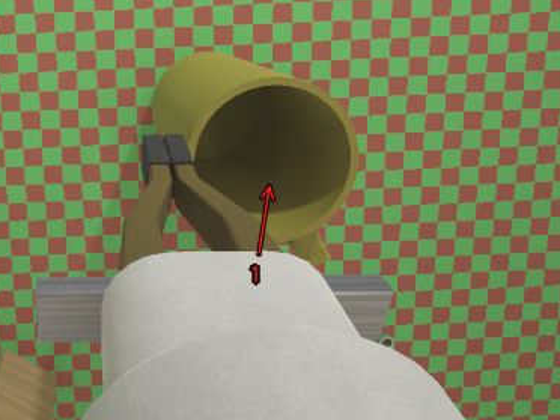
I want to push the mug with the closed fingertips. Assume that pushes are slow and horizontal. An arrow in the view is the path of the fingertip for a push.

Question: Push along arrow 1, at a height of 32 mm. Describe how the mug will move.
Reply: It slides, and turns counterclockwise by about 15° (seen from above).
